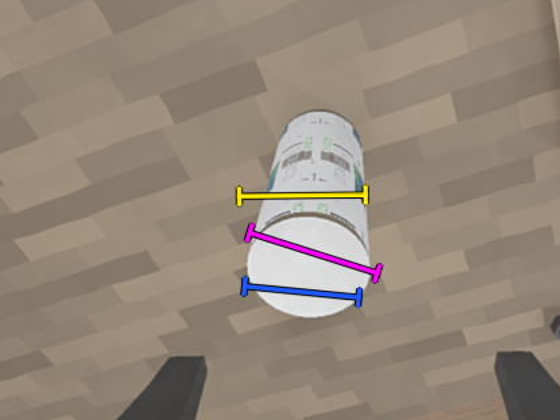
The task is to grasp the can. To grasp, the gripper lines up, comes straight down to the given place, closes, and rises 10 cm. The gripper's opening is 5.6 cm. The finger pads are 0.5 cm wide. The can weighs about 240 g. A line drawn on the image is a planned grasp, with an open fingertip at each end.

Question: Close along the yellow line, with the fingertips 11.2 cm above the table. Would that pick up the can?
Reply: No
